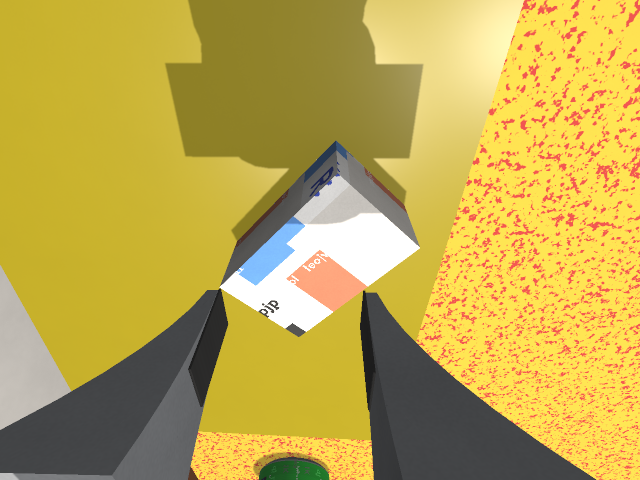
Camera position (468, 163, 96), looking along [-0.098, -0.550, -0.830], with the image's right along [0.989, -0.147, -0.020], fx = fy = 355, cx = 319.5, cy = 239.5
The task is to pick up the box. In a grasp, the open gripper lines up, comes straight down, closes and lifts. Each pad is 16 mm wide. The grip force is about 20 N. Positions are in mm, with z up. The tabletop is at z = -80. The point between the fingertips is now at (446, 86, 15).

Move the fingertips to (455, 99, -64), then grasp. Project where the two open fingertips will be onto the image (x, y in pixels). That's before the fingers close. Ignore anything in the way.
(273, 165) and (363, 166)

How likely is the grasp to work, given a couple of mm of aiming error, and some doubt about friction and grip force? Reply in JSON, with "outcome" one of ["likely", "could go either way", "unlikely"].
{"outcome": "unlikely"}
